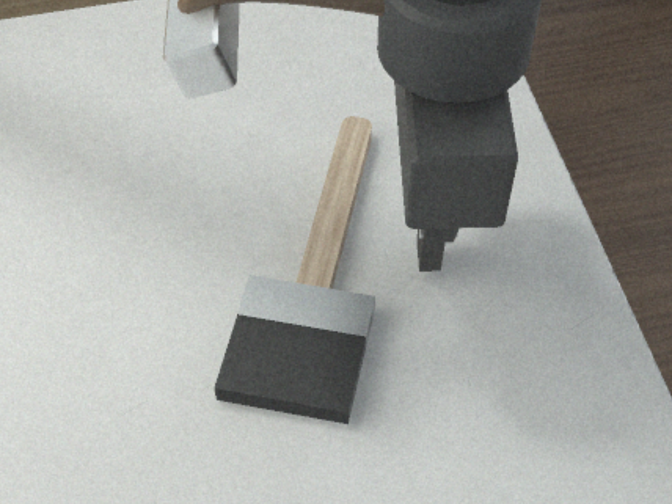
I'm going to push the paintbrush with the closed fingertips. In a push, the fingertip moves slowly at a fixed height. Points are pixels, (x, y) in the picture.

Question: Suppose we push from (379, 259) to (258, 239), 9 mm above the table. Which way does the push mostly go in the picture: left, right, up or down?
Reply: left

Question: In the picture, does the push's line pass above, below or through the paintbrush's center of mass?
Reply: Above it

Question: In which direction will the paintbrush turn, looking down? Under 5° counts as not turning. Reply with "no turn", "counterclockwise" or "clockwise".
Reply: counterclockwise
